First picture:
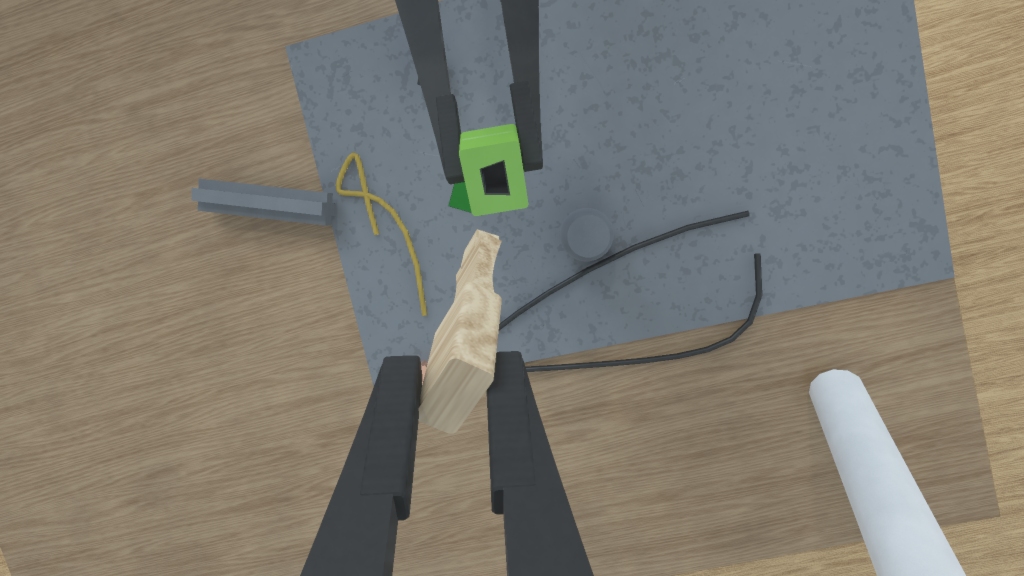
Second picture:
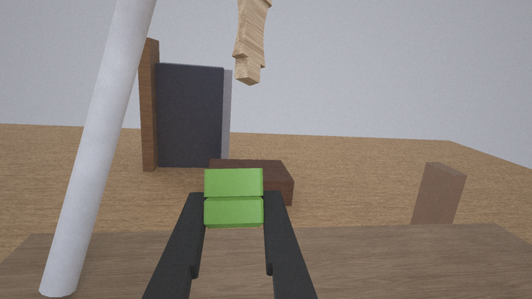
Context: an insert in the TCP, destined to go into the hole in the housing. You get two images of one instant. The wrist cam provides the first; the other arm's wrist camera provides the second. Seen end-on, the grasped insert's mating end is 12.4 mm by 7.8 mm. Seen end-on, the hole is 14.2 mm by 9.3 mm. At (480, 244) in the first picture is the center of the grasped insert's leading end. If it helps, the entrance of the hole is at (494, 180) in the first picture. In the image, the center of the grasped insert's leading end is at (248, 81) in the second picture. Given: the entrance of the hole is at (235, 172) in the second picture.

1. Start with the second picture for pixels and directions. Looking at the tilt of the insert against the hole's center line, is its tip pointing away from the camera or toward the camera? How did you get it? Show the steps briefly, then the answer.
Tip at (248, 81)
30 mm back along its center line: (251, 26)
If it were straight, that would be at (247, 28)
The difference has a component of 2.5 px toward the camera
At about 1.16 px/mm, that's 2.5 / 1.16 = 2.2 mm
Its tail end leans asin(2.2 / 30) = 4° that way, so its tip points away from the camera
Answer: away
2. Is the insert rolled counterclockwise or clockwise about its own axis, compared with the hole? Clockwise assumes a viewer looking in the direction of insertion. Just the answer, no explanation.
clockwise
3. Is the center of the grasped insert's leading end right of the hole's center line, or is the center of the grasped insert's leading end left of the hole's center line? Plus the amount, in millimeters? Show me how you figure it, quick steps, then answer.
Tip at (248, 81), hole at (235, 172)
Gap along the axis ≈ 46.8 mm
Pushed straight in, it lands at (249, 172)
Its miss has a component of 14.2 px right
Scale that way ≈ 2.12 px/mm
Offset = 14.2 / 2.12 = 6.7 mm
Answer: right, 6.7 mm
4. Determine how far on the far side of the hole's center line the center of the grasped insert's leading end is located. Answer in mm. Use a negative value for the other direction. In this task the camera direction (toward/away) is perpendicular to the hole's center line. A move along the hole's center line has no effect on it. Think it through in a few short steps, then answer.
The second picture: tip at (248, 81), hole at (235, 172)
The first picture: tip at (480, 244), hole at (494, 180)
Let g be the gap along the axis, d the offset away from the second picture's camera, and s the offset to the right in the second picture
s ≈ 6.7 mm
In the second picture it looks 46.2 mm out along the axis: 0.99 g - 0.1 d = 46.2
In the first picture it looks 21.5 mm out along the axis: 0.38 g + 0.91 d + 0.13 s = 21.5
Solving: g = 47.0 mm, d = 3.1 mm
Answer: 3.1
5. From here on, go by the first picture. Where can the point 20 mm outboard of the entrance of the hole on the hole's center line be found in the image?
(496, 200)
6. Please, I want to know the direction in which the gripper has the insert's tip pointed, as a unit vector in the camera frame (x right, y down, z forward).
[0.03, -0.51, 0.86]
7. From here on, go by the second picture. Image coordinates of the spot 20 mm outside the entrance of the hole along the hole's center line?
(235, 130)
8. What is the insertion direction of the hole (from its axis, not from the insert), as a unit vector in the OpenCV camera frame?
[0.03, 0.98, -0.18]
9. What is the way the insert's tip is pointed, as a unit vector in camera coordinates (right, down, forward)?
[-0.05, 0.99, -0.12]
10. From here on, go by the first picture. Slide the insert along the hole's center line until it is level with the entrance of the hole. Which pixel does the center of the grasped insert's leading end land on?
(480, 189)
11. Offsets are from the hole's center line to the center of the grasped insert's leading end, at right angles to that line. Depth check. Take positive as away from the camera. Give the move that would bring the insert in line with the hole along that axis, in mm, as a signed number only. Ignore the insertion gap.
-4.0
